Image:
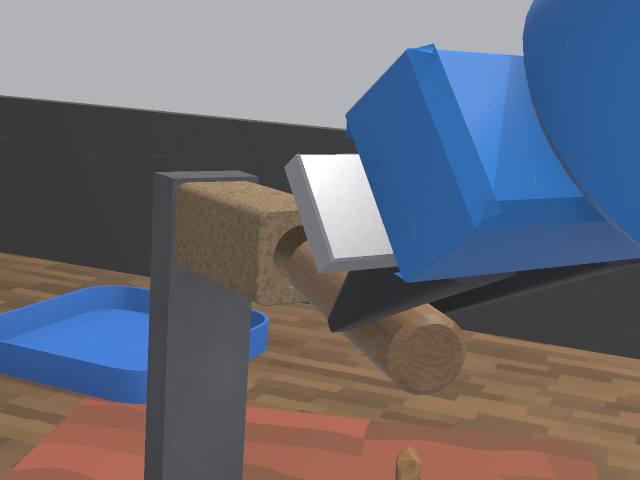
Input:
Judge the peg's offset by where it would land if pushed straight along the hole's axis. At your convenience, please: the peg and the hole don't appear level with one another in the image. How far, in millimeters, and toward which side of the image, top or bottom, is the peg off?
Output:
Toward the bottom, 1.0 mm

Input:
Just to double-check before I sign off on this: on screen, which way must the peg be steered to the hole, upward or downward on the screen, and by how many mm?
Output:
Upward, 1.0 mm

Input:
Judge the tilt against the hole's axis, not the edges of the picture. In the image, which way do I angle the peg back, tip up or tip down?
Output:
Tip down

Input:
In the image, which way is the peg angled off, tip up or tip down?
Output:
Tip up

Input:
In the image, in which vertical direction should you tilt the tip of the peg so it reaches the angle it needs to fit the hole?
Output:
Down

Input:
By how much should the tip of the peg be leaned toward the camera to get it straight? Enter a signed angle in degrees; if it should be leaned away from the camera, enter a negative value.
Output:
15°

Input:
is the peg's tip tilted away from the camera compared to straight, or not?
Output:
yes
